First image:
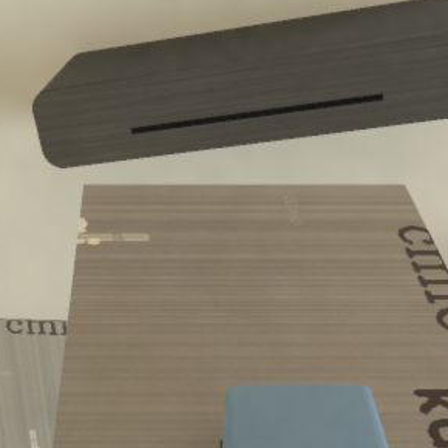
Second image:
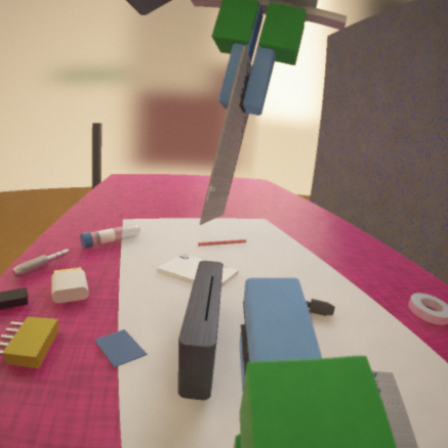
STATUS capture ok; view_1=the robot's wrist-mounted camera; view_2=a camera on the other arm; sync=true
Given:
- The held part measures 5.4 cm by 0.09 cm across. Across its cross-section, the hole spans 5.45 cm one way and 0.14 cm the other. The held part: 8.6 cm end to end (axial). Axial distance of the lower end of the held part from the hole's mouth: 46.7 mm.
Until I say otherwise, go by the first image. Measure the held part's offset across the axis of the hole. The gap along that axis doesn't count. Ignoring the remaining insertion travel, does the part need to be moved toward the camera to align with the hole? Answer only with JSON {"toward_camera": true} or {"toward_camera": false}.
{"toward_camera": false}
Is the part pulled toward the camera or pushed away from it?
pulled
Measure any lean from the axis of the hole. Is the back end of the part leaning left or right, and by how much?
Right, 7.9°
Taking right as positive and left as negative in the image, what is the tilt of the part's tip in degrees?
-7.9°
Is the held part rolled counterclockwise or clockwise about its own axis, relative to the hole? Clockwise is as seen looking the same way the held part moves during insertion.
Clockwise
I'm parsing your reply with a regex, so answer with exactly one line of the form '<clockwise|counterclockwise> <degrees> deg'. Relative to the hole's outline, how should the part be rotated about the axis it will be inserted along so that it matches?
counterclockwise 10.7 deg
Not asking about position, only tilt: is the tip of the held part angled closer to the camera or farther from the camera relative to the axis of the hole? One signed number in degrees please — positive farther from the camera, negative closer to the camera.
-7.4
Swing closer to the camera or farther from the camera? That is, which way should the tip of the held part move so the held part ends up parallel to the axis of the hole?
Farther
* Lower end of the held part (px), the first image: (243, 186)
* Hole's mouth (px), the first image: (253, 114)
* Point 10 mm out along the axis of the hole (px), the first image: (252, 128)
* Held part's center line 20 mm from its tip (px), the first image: (256, 251)
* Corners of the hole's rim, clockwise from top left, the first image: (134, 127), (378, 93), (379, 100), (135, 133)
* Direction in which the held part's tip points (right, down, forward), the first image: [0.00, -0.63, 0.78]
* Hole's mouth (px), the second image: (209, 295)
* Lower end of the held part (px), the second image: (213, 219)
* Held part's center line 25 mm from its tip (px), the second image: (224, 173)
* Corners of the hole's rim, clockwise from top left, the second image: (211, 276), (213, 276), (207, 320), (204, 319)
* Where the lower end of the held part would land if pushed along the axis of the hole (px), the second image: (207, 295)
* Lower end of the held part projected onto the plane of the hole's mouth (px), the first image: (251, 108)
